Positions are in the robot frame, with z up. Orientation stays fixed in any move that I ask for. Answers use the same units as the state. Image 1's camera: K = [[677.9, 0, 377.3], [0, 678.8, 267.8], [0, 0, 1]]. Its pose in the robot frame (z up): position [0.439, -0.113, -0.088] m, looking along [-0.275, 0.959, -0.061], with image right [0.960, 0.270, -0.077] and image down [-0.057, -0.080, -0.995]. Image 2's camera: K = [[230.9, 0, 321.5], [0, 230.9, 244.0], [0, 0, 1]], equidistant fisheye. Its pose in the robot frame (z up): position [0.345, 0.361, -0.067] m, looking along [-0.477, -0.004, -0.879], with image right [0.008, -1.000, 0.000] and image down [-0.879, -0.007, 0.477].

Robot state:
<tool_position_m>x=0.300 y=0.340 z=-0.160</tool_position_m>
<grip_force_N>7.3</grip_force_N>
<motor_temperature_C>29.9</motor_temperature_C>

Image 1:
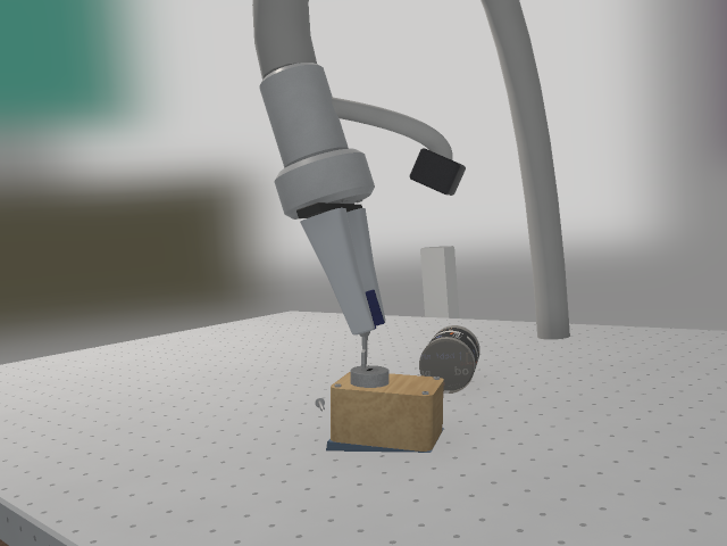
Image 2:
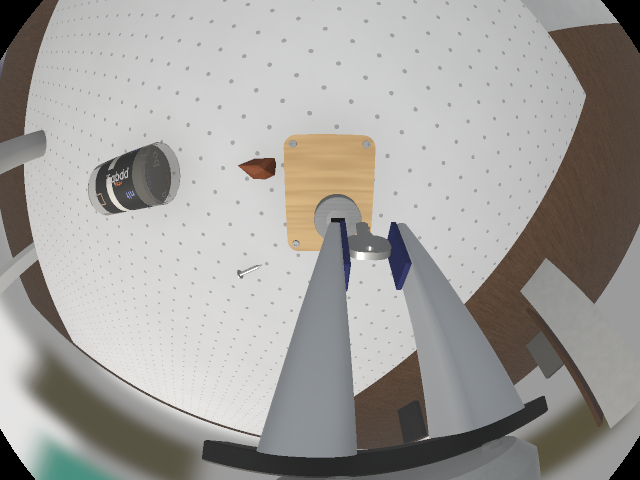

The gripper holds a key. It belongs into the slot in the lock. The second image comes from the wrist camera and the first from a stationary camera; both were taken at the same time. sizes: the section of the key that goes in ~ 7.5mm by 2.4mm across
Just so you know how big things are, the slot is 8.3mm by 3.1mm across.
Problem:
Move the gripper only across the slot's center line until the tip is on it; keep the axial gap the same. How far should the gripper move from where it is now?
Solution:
x=0.000 y=0.014 z=0.000
